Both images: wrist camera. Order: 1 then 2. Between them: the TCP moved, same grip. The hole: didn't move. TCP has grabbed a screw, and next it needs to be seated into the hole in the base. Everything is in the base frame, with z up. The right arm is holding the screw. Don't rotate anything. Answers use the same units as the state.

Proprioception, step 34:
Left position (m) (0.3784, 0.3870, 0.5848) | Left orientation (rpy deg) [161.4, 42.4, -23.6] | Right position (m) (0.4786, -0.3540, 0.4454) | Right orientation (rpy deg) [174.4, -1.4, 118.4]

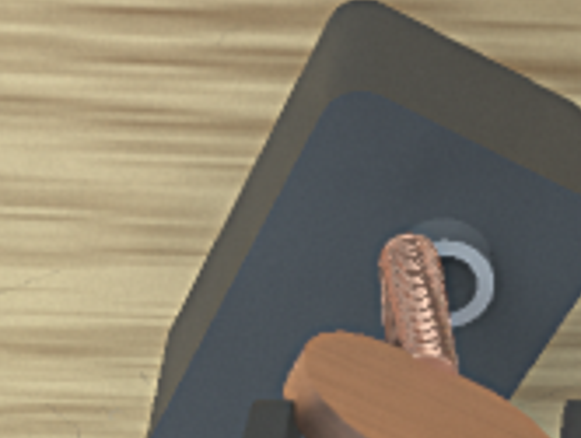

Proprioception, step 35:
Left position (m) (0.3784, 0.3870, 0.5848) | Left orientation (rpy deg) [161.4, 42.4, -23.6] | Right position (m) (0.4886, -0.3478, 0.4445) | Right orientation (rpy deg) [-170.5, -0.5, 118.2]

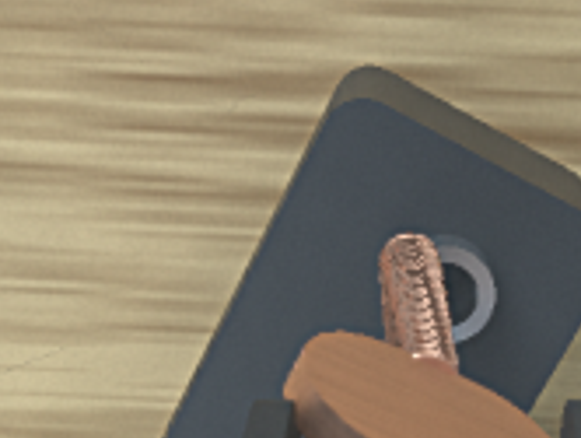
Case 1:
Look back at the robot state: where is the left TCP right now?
(0.3784, 0.3870, 0.5848)
